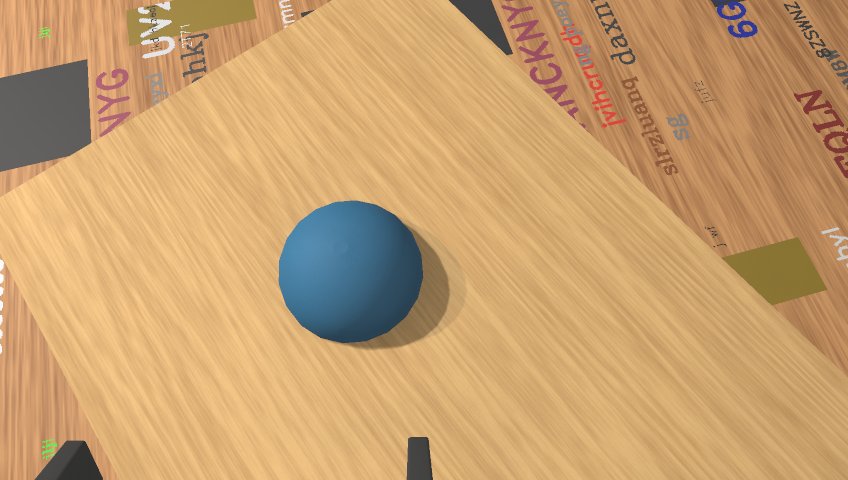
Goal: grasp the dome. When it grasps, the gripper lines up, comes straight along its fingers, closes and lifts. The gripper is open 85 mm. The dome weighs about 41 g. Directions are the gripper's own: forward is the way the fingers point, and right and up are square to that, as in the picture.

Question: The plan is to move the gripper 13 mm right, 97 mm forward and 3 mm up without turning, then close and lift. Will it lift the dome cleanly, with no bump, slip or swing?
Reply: Yes

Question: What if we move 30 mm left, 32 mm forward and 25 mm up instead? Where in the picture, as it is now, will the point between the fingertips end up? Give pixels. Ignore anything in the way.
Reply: [169, 314]

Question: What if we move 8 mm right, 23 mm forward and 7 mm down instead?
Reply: [300, 412]
